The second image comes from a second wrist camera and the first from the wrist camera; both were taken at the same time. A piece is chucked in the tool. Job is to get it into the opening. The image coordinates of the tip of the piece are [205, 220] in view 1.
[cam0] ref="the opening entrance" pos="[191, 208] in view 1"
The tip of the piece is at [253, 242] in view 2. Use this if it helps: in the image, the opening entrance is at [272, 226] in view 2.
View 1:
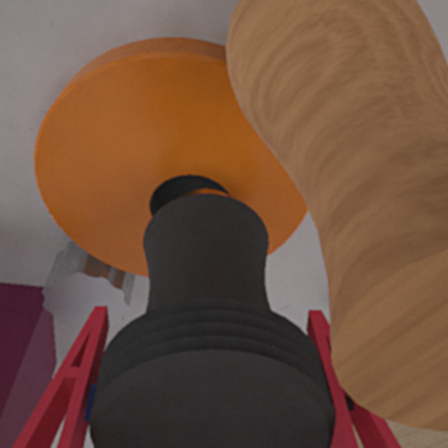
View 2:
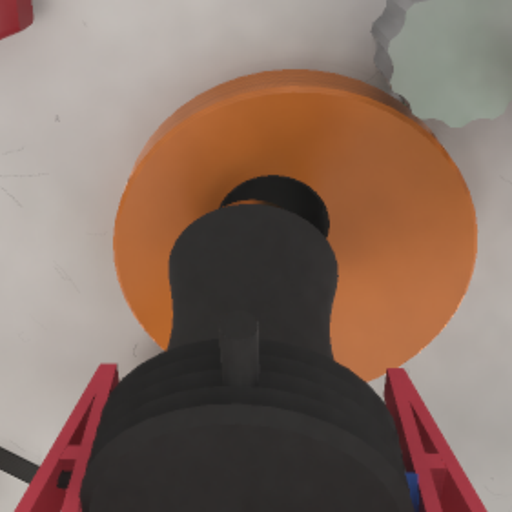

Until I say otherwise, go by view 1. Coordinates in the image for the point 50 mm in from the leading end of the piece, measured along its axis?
[209, 359]
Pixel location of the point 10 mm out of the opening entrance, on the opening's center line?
[189, 228]
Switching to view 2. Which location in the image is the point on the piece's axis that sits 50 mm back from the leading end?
[247, 425]
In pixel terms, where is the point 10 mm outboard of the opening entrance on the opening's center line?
[274, 248]
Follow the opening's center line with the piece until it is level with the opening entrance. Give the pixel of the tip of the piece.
[253, 228]
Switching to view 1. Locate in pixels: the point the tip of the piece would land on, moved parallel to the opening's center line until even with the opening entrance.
[205, 207]
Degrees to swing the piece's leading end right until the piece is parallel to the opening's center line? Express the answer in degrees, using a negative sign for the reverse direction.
+2
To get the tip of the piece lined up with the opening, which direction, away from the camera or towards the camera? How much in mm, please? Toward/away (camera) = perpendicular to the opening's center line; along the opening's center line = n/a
Away, 0.9 mm
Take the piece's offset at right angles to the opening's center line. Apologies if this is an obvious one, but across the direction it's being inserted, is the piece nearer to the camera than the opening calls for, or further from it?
nearer
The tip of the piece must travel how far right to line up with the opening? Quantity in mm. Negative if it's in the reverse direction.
-5.0
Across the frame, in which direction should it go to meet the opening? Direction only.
left
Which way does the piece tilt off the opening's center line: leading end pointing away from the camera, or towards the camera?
Away
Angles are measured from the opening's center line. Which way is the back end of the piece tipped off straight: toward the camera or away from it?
The back end is tipped toward the camera.
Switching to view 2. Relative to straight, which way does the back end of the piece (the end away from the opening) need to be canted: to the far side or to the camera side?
Camera side
